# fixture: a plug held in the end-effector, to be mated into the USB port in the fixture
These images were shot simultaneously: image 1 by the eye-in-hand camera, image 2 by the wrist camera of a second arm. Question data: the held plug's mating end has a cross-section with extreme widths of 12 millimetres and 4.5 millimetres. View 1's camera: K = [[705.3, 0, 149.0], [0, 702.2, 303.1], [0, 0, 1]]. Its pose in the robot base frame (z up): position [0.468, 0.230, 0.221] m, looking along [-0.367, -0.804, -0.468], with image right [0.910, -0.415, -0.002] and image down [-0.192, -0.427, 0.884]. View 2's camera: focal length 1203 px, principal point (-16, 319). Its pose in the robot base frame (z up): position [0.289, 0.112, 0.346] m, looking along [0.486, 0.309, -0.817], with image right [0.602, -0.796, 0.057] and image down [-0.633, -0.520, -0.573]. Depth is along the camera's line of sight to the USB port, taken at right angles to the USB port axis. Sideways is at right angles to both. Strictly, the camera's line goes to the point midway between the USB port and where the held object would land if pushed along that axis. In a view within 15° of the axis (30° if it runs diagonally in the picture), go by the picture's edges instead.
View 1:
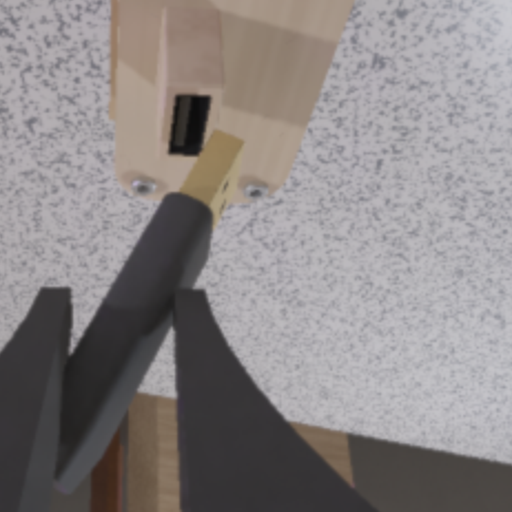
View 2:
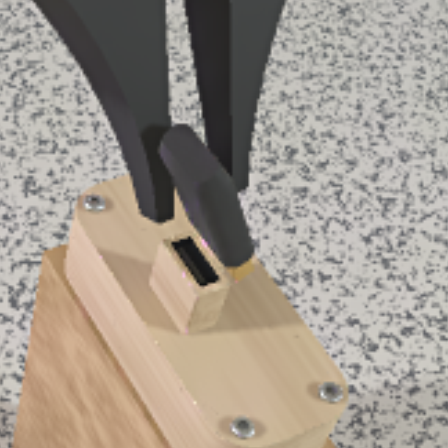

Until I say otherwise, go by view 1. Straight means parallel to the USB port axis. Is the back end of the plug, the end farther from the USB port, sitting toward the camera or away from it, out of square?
Away from it

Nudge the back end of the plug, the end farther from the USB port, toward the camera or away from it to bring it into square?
Toward the camera
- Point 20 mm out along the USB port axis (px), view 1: (192, 248)
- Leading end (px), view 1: (226, 159)

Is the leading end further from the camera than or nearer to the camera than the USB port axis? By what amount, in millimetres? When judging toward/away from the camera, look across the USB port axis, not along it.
Further, 3.7 mm

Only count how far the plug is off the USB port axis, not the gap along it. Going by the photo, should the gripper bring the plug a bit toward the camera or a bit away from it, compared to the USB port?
A bit toward the camera, 3.7 mm.
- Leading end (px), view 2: (229, 254)
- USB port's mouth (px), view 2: (195, 261)
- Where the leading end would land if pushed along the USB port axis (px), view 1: (225, 142)
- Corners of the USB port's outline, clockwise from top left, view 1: (175, 93), (212, 95), (200, 156), (167, 155)
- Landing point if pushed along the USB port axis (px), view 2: (225, 263)
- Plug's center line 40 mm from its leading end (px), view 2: (199, 176)
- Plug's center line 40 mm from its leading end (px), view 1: (87, 406)
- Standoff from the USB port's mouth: 3.2 mm
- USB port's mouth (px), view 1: (188, 126)
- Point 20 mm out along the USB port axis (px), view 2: (216, 197)

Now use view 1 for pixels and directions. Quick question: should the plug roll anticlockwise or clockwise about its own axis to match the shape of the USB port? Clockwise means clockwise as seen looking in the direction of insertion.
Clockwise

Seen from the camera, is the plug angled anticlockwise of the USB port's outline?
Yes

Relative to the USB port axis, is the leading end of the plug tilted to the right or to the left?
Right

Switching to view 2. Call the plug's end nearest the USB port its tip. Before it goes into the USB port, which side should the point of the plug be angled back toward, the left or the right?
It should be angled back toward the left.

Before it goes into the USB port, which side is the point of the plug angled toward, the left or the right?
It's angled toward the right.

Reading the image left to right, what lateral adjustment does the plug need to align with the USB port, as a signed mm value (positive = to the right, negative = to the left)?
-5.9 mm

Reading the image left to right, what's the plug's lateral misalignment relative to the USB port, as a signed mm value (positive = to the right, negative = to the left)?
+5.9 mm
